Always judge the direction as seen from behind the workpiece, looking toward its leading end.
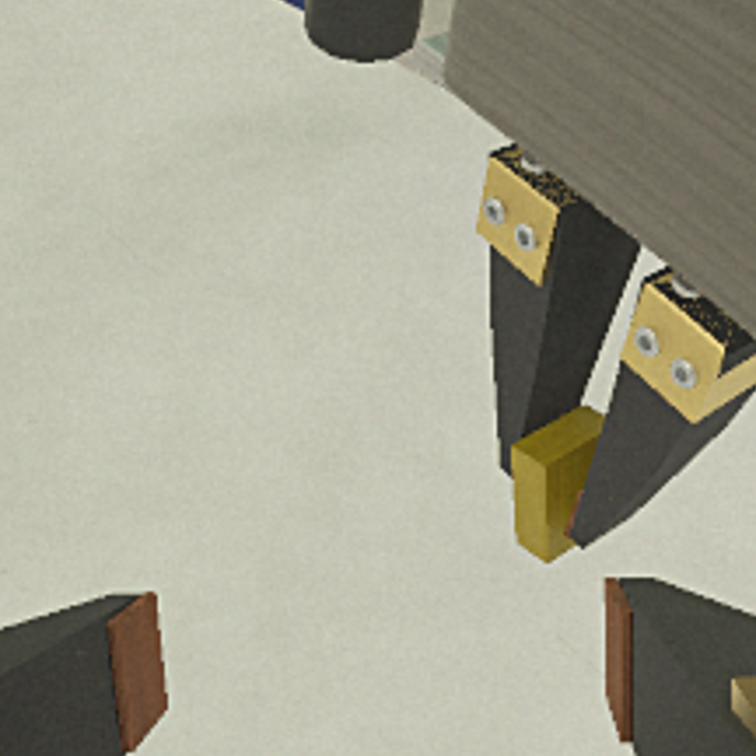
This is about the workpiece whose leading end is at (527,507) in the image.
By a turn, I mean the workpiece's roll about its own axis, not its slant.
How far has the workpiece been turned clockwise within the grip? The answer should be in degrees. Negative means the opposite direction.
19
